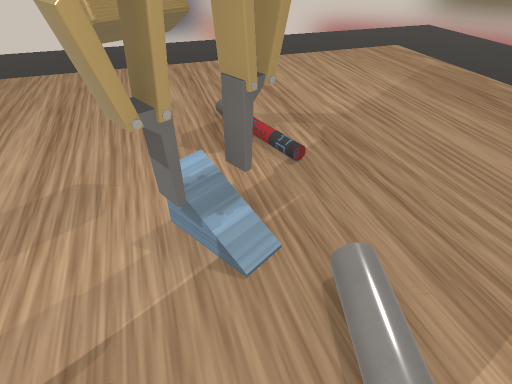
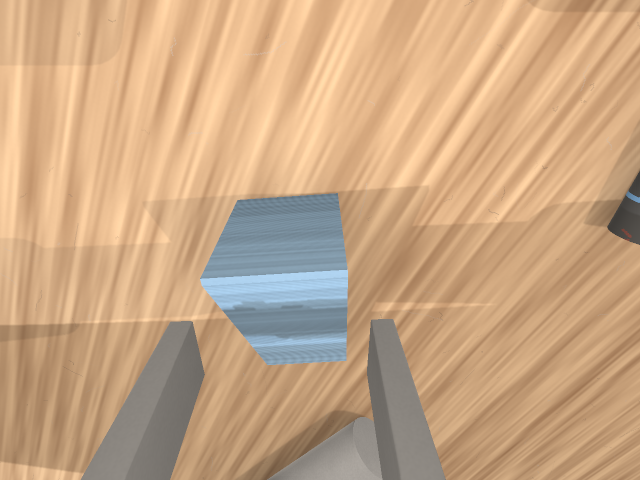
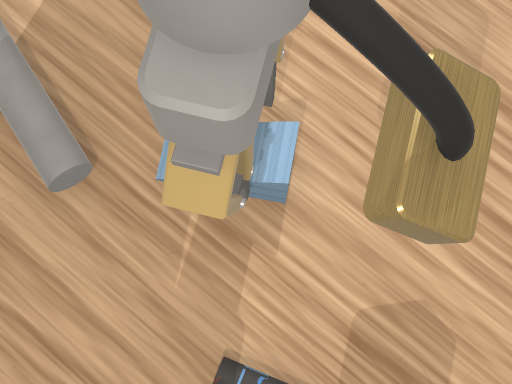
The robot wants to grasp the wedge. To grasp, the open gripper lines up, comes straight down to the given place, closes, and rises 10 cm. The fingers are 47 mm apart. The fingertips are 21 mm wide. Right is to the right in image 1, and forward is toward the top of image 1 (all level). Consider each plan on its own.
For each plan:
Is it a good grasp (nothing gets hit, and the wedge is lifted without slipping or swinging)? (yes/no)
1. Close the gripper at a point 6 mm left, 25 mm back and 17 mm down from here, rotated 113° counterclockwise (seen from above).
no
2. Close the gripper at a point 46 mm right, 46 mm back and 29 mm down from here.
no
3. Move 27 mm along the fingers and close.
yes
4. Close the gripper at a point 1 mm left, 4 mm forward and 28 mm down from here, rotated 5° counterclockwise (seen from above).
yes
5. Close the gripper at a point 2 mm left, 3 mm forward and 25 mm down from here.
yes
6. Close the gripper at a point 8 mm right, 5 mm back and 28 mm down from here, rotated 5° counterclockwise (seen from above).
yes
